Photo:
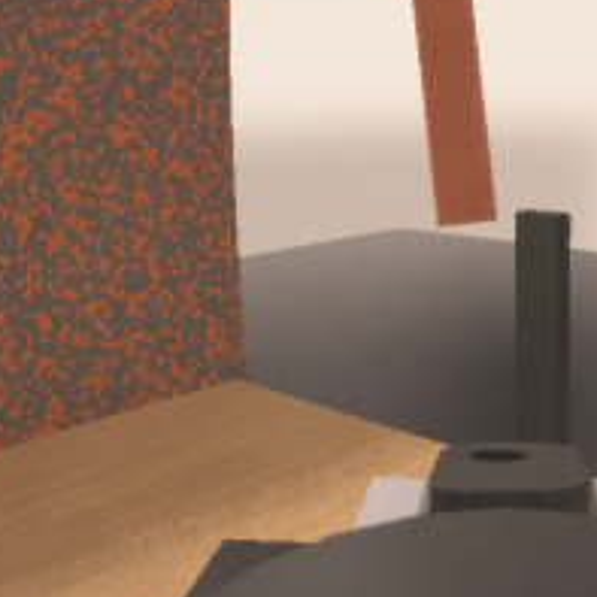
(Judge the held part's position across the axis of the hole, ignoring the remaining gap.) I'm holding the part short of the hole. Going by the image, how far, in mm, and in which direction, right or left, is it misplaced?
4.1 mm, left
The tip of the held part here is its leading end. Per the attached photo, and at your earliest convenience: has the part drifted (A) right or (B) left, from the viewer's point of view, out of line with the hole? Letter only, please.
B
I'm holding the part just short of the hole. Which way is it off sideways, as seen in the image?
Left.
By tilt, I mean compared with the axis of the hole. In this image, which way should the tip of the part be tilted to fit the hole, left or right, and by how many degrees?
Left, 7 degrees
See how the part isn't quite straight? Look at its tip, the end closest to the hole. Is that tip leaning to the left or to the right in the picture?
Right
